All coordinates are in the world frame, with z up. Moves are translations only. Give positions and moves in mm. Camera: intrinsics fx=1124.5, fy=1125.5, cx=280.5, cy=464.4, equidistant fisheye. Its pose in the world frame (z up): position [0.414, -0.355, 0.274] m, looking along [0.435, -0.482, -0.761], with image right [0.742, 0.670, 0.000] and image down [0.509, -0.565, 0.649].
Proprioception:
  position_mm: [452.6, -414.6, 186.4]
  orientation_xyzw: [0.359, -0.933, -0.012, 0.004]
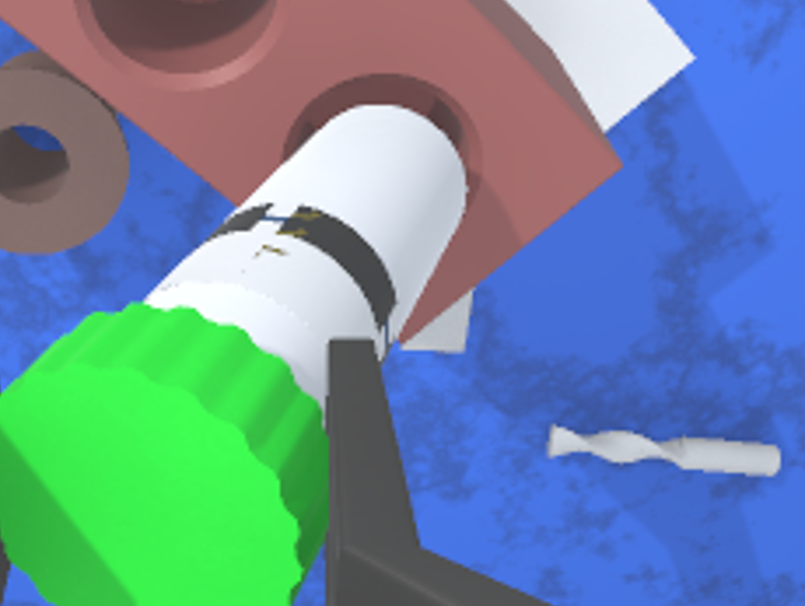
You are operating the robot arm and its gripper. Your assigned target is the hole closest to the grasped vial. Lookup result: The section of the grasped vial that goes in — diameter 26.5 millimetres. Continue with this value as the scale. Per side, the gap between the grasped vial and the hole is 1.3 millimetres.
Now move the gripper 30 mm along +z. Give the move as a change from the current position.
[0.0, 0.0, 30.0]
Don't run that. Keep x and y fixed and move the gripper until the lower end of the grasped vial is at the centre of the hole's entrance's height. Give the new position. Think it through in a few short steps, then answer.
Now at [452.6, -414.6, 186.4]
Move by [0.0, 0.0, -5.7]
x: 452.6 + 0.0 = 452.6
y: -414.6 + 0.0 = -414.6
z: 186.4 - 5.7 = 180.7
Answer: [452.6, -414.6, 180.7]
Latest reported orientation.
[0.359, -0.933, -0.012, 0.004]
